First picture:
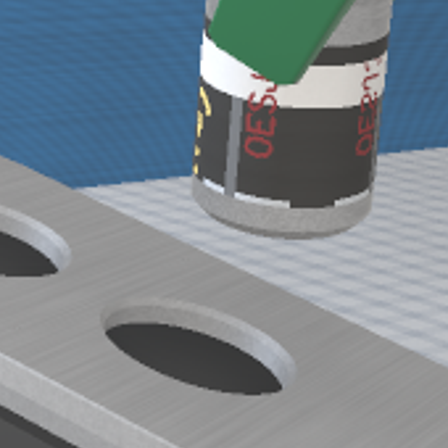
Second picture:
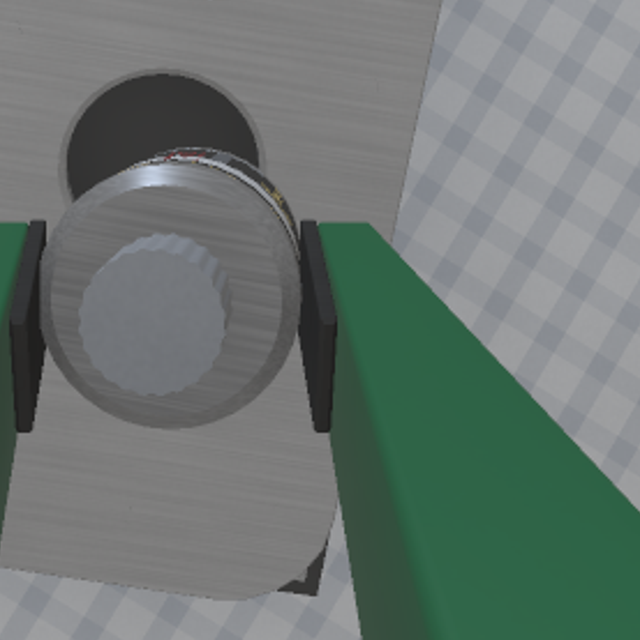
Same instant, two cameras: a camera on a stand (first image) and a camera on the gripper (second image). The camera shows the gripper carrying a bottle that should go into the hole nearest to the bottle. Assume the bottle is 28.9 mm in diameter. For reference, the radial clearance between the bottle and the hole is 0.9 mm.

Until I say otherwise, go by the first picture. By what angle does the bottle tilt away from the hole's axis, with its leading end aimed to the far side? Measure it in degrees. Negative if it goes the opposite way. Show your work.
Leading end at [279, 208]
10 mm back along its center line: [285, 149]
If it were straight, that would be at [297, 150]
The difference has a component of 1.1 px to the near side
At about 1.77 px/mm, that's 1.1 / 1.77 = 0.6 mm
Its back end leans asin(0.6 / 10) = 3° that way, so its leading end points to the far side
Answer: 3
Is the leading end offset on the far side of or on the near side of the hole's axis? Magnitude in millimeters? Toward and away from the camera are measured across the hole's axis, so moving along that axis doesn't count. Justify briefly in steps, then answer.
The first picture: leading end at [279, 208], hole at [198, 343]
The second picture: leading end at [196, 250], hole at [162, 171]
Let g be the gap along the axis, d the offset away from the first picture's camera, and s the offset to the right in the first picture
s ≈ 6.2 mm
In the first picture it looks 23.9 mm out along the axis: 0.93 g + 0.37 d = 23.9
In the second picture it looks 5.1 mm across the axis (right is positive): 0.97 d + 0.25 s = 5.1
Solving: g = 24.2 mm, d = 3.7 mm
Answer: 3.7 mm to the far side
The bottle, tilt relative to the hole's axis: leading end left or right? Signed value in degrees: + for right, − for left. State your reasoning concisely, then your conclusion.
Leading end at [279, 208]
10 mm back along its center line: [285, 149]
If it were straight, that would be at [297, 150]
The difference has a component of 12.0 px left
At about 6.34 px/mm, that's 12.0 / 6.34 = 1.9 mm
Its back end leans asin(1.9 / 10) = 11° that way, so its leading end points right
Answer: 11
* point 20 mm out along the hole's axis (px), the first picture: [232, 228]
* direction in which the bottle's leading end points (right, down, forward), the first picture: [-0.07, 0.98, 0.20]
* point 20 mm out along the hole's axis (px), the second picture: [161, 205]
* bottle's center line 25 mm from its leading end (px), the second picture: [178, 279]
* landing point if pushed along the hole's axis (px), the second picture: [193, 203]
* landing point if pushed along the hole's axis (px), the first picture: [238, 347]
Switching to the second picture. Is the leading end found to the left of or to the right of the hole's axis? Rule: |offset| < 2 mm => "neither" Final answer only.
right
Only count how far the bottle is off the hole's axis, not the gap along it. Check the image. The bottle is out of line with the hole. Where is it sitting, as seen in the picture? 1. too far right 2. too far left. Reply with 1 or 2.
1
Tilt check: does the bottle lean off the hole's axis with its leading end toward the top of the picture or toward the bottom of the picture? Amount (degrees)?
10 degrees down
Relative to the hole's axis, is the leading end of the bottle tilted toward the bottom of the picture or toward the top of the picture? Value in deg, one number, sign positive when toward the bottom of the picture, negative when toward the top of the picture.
10
